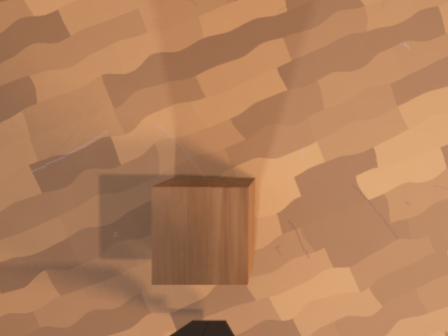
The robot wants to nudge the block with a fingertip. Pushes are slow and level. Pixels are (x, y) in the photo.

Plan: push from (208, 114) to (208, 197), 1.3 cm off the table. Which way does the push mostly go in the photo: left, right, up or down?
down

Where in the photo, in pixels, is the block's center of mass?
(208, 226)

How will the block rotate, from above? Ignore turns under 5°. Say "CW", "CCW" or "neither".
neither
